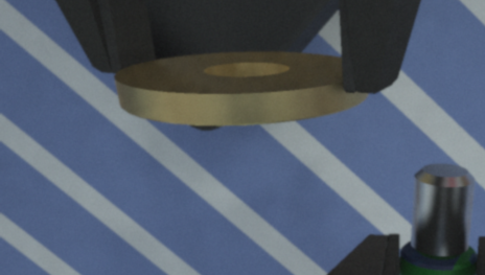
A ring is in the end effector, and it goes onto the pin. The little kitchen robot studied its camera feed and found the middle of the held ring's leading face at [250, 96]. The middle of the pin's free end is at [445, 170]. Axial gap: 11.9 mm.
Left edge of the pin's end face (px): [422, 169]
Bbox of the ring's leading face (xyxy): [120, 75, 368, 126]
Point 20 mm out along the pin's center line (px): [453, 58]
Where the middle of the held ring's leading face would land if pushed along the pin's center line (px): [253, 164]
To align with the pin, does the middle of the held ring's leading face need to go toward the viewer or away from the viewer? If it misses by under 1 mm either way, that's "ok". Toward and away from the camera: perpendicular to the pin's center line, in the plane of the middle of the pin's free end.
ok
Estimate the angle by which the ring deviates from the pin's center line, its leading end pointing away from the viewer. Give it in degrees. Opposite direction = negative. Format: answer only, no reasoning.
1
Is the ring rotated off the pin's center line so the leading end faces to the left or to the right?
Right
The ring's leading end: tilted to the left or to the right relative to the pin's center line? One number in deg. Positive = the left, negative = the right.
-3
